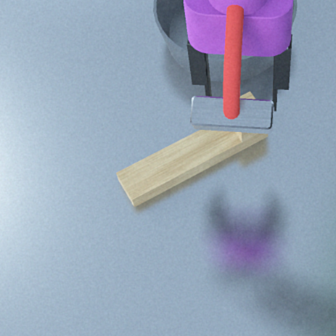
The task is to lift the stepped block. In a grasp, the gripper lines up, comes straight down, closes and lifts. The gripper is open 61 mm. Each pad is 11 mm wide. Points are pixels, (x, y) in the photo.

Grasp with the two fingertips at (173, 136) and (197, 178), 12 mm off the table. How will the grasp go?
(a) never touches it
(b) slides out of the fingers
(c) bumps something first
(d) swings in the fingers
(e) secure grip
e
